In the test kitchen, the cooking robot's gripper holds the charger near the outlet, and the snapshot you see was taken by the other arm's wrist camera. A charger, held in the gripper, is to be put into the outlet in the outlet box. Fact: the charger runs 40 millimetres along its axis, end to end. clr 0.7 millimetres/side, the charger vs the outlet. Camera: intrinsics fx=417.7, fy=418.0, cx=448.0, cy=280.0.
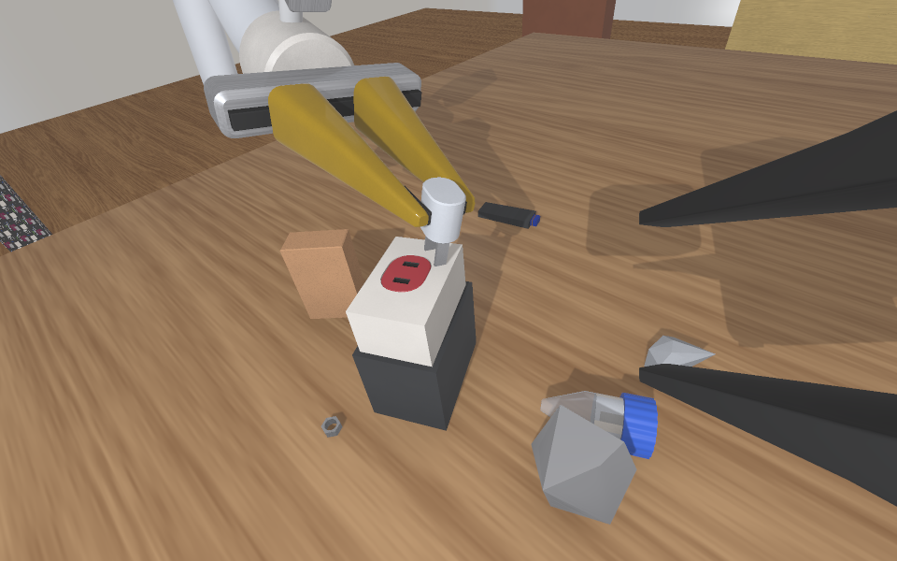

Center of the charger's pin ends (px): (434,257)
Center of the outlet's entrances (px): (406,272)
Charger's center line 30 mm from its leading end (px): (441,208)
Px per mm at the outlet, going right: 2.0
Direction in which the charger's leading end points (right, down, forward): [-0.13, 0.72, 0.68]
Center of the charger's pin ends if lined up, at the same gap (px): (405,270)
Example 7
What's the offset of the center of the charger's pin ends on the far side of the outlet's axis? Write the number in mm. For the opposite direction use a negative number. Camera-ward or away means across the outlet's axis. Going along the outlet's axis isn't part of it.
6.4
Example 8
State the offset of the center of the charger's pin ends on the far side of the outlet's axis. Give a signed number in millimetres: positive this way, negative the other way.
6.4
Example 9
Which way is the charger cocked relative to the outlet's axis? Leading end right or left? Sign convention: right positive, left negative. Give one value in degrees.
-12
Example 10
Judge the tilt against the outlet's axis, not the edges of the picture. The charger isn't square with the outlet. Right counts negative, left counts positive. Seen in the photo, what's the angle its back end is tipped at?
-12°
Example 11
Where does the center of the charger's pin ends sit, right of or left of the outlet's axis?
Right
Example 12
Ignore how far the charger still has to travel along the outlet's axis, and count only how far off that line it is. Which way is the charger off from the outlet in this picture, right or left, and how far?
Right, 15.6 mm
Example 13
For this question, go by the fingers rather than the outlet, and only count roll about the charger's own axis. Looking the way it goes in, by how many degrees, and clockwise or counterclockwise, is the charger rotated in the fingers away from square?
It's rotated 10° clockwise away from square.
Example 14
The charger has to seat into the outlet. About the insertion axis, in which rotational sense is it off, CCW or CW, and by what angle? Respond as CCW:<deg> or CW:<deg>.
CCW:43
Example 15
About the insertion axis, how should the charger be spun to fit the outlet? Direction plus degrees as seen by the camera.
CW 43°
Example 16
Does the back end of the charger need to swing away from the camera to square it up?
Yes
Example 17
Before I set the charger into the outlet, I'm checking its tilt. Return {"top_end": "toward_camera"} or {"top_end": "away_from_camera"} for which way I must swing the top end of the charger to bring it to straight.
{"top_end": "away_from_camera"}
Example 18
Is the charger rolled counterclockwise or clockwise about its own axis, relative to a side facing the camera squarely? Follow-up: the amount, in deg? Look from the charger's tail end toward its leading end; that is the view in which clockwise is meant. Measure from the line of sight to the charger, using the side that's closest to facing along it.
Counterclockwise, 29 degrees
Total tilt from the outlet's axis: 13 degrees
